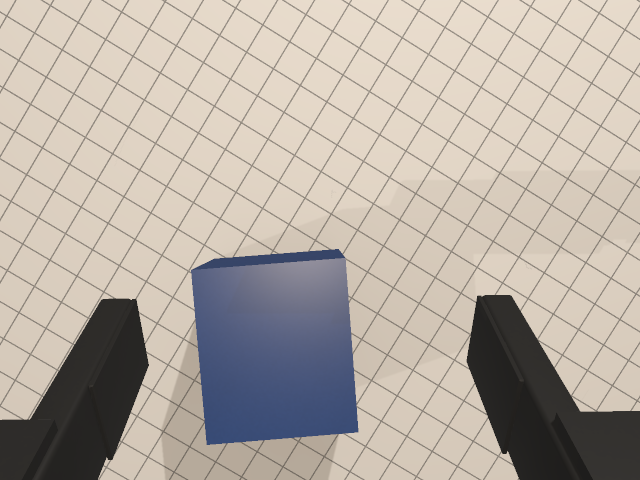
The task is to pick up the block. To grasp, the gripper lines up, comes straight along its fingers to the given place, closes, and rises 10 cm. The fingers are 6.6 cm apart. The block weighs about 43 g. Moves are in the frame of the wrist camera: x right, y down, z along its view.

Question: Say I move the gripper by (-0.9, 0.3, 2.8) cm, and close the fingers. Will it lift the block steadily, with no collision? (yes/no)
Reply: yes

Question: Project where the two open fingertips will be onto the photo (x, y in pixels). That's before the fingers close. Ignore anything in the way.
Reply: (146, 325) and (406, 322)

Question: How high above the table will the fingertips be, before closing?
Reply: 2.3 cm
